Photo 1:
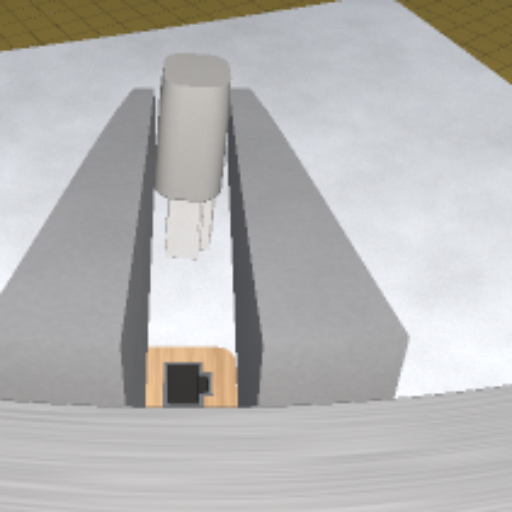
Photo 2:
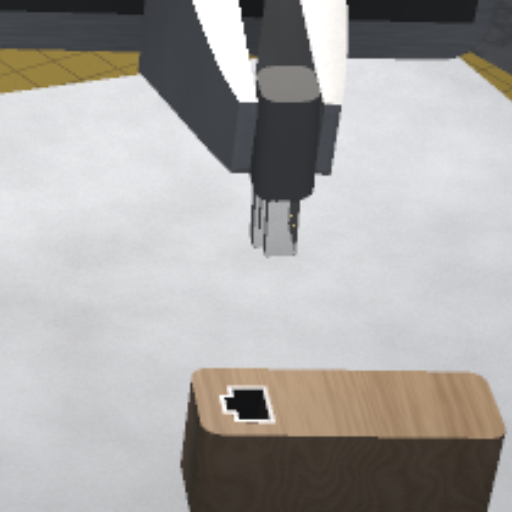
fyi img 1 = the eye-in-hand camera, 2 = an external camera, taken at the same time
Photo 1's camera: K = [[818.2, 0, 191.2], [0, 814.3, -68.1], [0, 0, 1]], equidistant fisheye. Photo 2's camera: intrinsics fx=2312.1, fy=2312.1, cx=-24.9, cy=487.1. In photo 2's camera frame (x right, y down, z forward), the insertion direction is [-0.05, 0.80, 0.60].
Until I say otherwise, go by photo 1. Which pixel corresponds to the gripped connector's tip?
(182, 241)
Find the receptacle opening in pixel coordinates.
(183, 384)
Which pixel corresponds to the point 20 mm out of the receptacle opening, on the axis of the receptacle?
(182, 328)
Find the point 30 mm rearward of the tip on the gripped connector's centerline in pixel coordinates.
(193, 113)
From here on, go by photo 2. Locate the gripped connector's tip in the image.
(276, 241)
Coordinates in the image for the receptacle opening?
(250, 404)
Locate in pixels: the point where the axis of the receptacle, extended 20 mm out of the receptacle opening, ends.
(261, 330)
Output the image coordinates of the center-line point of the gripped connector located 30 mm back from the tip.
(285, 121)
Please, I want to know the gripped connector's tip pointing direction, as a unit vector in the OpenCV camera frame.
[0.02, 0.75, 0.66]
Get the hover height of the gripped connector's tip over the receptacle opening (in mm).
44.3 mm
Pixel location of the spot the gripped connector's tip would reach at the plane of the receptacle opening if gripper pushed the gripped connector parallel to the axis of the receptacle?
(252, 409)
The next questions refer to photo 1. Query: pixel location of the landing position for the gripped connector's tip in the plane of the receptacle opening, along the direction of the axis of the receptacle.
(183, 377)
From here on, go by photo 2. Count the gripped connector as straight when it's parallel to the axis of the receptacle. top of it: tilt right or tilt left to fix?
right
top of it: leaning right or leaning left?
left
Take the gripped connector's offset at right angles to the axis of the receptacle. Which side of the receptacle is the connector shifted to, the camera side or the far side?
The camera side, 2.0 mm.
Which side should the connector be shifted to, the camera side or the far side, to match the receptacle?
The far side, 2.0 mm.
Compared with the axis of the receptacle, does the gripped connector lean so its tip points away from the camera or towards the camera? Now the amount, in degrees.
away, 5°
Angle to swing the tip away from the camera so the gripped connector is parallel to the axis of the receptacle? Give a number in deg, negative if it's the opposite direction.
-5
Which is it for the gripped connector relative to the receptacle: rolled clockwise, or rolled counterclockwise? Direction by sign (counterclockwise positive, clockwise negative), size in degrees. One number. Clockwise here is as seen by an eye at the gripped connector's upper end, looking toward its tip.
0
